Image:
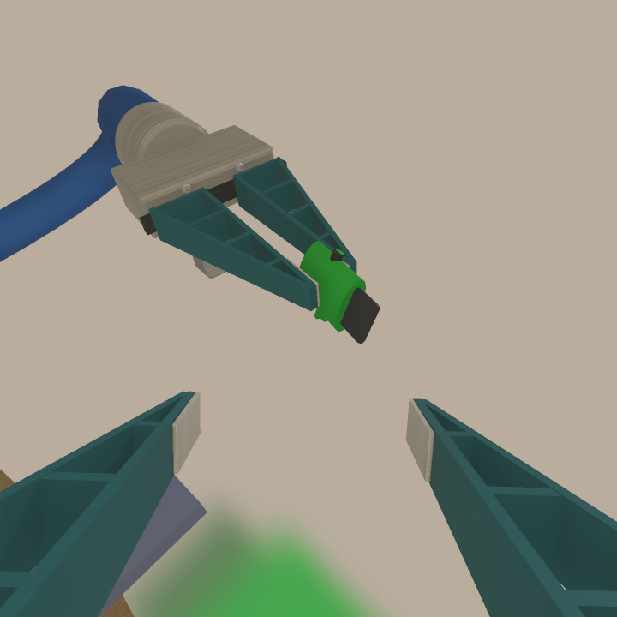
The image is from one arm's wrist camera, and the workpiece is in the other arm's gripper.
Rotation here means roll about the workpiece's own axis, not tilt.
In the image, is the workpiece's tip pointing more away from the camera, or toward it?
Toward
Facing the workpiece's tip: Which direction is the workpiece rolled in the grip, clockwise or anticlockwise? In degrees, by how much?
25° clockwise
